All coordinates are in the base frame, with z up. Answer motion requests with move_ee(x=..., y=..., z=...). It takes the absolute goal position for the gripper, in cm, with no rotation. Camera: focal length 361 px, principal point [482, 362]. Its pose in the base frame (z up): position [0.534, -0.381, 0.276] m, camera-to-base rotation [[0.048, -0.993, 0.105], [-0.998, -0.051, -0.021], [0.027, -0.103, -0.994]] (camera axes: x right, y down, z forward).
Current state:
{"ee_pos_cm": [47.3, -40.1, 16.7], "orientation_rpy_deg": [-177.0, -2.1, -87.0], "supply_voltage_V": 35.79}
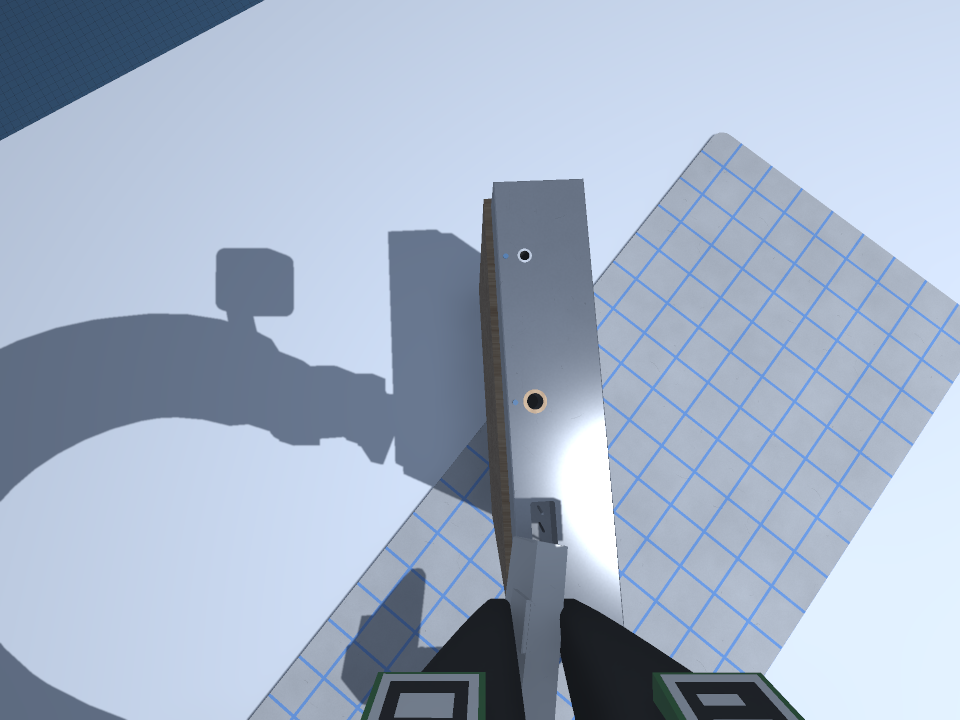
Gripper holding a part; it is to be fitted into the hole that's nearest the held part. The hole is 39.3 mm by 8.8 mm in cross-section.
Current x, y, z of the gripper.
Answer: [47.3, -40.1, 16.7]

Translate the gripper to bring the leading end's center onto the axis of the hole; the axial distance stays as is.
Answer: move_ee(x=48.4, y=-41.2, z=16.7)
